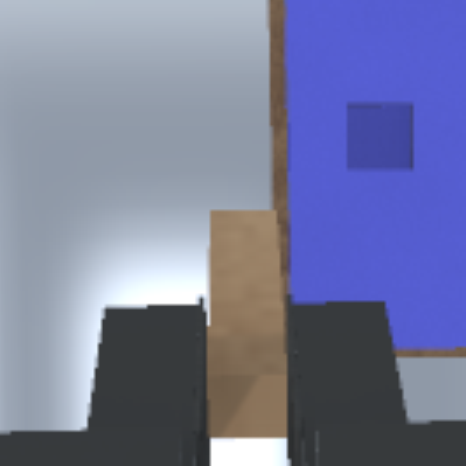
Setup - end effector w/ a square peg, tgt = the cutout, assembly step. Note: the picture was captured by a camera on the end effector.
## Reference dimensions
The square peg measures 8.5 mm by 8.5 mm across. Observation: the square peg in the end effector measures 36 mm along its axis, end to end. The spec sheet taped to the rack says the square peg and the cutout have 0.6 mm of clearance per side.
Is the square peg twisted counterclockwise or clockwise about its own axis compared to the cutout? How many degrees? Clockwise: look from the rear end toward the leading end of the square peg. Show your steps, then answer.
Across its leading end, its midline runs from [211, 239] to [276, 238]
Matched to the cutout, that would run from [211, 239] to [276, 238]
So it's rolled about 0°
Final answer: 0 deg
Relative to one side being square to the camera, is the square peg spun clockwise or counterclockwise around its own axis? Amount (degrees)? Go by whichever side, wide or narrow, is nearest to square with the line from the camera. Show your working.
Across its leading end, its midline runs from [211, 239] to [276, 238]
Square to the camera, that would run from [211, 239] to [276, 238]
So it's rolled about 0°
Final answer: 0 deg
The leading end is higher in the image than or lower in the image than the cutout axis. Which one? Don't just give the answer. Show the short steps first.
Leading end at [244, 239], cutout at [379, 136]
Gap along the axis ≈ 20.6 mm
Pushed straight in, it lands at [245, 240]
Its miss has a component of 104.2 px down in the image
Scale that way ≈ 6.93 px/mm
Offset = 104.2 / 6.93 = 15.0 mm
Final answer: lower
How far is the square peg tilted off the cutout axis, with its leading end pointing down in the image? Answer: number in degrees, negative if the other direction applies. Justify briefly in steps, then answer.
Leading end at [244, 239]
30 mm back along its center line: [247, 375]
If it were straight, that would be at [241, 236]
The difference has a component of 140.0 px down in the image
At about 9.29 px/mm, that's 140.0 / 9.29 = 15.1 mm
Its rear end leans asin(15.1 / 30) = 30° that way, so its leading end points up in the image
Final answer: -30
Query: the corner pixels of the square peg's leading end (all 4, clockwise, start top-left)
[210, 210], [276, 209], [276, 266], [212, 268]
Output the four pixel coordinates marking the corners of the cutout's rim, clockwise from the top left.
[346, 103], [412, 102], [413, 169], [347, 170]
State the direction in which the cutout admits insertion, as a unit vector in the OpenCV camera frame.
[-0.05, -0.10, 0.99]
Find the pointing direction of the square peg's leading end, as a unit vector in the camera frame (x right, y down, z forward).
[-0.06, -0.59, 0.81]
